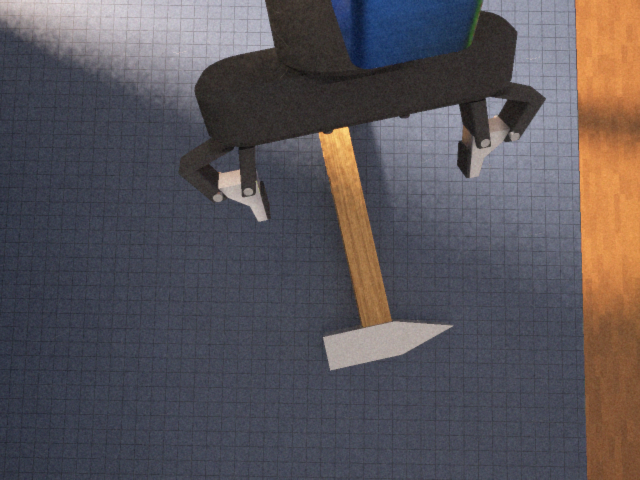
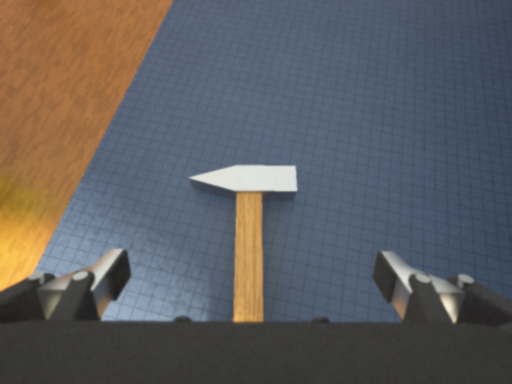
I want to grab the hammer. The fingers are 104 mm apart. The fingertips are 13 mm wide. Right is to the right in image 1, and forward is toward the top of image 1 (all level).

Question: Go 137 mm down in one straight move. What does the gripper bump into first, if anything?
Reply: Nothing
